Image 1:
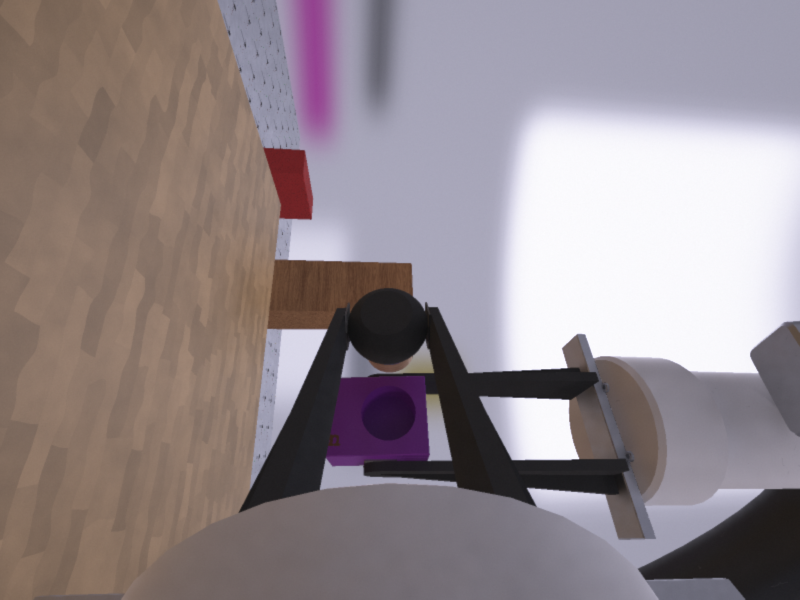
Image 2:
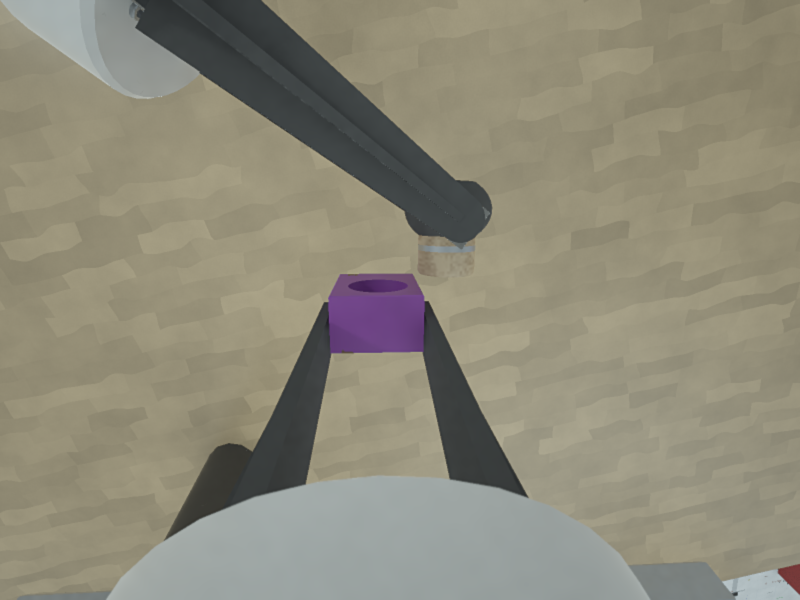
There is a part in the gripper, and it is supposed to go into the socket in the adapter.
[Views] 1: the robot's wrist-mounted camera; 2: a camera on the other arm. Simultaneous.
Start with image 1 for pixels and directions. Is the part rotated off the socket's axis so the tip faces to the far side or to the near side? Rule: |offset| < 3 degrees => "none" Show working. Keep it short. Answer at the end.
Tip at (390, 351)
30 mm back along its center line: (387, 319)
If it were straight, that would be at (389, 320)
The difference has a component of 0.3 px to the far side
At about 2.04 px/mm, that's 0.3 / 2.04 = 0.1 mm
Its back end leans asin(0.1 / 30) = 0° that way
Answer: none

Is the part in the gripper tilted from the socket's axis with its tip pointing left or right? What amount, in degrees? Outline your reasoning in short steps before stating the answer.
Tip at (390, 351)
30 mm back along its center line: (387, 319)
If it were straight, that would be at (389, 320)
The difference has a component of 2.0 px left
At about 2.36 px/mm, that's 2.0 / 2.36 = 0.8 mm
Its back end leans asin(0.8 / 30) = 2° that way, so its tip points right
Answer: Right, 2 degrees

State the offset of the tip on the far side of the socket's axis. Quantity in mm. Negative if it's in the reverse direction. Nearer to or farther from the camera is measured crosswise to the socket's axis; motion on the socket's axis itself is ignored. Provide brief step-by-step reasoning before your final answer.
Image 1: tip at (390, 351), socket at (388, 412)
Image 2: tip at (445, 273), socket at (378, 285)
Let g be the gap along the axis, d the offset away from image 1's camera, and s the offset to the right in image 1
s ≈ 1.9 mm
In image 1 it looks 28.3 mm out along the axis: 0.29 g + 0.96 d - 0.02 s = 28.3
In image 2 it looks 5.0 mm out along the axis: 0.98 g + 0.01 d - 0.21 s = 5.0
Solving: g = 5.2 mm, d = 27.9 mm
Answer: 27.9
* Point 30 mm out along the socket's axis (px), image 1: (387, 388)
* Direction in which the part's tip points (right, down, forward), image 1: [0.03, 0.57, 0.82]
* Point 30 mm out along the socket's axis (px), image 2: (377, 212)
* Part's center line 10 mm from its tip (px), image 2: (446, 248)
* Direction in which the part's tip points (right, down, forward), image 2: [-0.01, 0.98, 0.21]
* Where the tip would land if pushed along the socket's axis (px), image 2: (445, 285)
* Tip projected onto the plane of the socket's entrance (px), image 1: (390, 355)

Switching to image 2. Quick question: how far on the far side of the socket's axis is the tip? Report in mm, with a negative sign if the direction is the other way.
1.6
